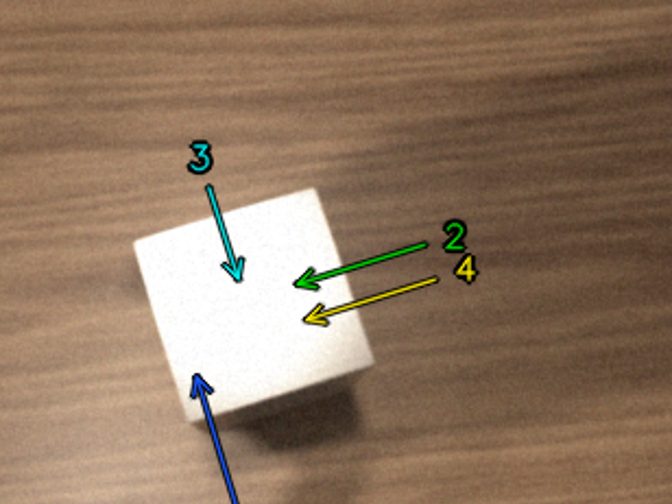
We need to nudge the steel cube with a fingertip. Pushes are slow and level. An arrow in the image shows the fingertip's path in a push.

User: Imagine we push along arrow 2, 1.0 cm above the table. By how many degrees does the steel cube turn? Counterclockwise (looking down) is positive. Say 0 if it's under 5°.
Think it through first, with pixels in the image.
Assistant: The push goes from (425, 244) to (297, 284).
In the image, it goes mostly left.
The center of mass is at (255, 323). Projected to the push's height, it's at (256, 333).
The push's line passes above the center of mass.
Pushing left, above the center of mass, turns it counterclockwise.
Answer: 21
